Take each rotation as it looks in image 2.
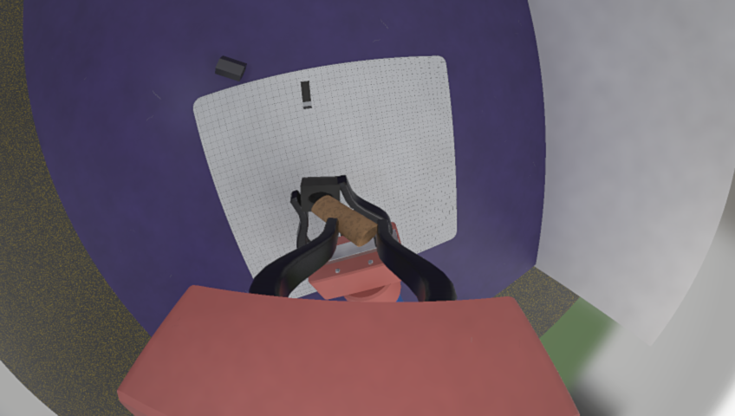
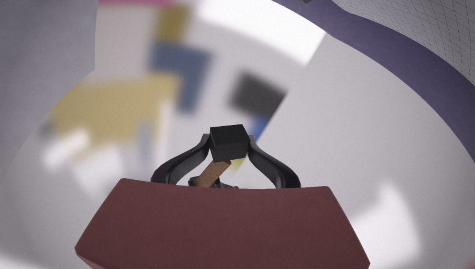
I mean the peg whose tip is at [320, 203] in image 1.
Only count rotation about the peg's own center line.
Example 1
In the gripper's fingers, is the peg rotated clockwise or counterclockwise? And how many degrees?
Clockwise, 27 degrees

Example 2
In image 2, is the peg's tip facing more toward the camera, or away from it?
Toward

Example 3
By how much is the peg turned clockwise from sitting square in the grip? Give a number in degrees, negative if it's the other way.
27
